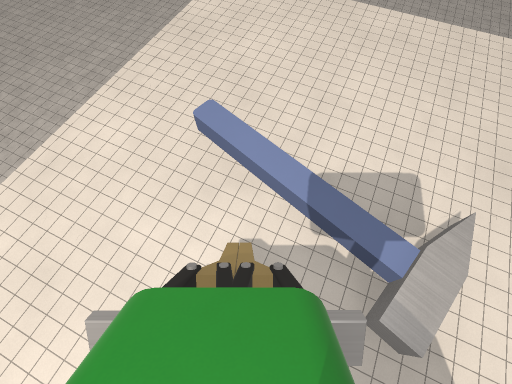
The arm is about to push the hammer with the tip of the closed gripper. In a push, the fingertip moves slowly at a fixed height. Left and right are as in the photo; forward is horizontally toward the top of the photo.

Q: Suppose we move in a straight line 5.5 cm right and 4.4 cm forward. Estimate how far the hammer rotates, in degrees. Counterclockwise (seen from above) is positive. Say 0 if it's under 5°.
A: -20
